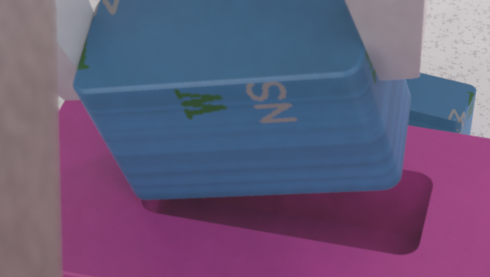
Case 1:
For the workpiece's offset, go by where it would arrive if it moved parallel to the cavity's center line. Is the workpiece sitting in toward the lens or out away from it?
out

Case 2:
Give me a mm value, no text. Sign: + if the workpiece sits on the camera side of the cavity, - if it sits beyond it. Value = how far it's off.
-2

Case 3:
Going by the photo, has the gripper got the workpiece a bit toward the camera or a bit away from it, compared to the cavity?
A bit away from the camera, 2 mm.

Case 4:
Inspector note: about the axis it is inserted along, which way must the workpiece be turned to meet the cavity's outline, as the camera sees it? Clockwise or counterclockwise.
clockwise

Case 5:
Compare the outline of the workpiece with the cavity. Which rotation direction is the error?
Counterclockwise

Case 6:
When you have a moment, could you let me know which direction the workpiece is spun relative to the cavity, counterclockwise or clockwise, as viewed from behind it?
Counterclockwise

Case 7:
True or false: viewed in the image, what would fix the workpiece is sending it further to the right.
True

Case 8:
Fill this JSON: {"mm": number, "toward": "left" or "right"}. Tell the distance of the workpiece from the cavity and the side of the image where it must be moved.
{"mm": 3, "toward": "right"}

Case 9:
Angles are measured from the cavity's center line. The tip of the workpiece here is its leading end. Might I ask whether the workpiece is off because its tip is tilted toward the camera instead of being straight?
No

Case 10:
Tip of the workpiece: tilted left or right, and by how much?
Right by 17°

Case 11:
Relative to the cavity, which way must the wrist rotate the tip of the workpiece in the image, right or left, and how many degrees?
Left, 17 degrees
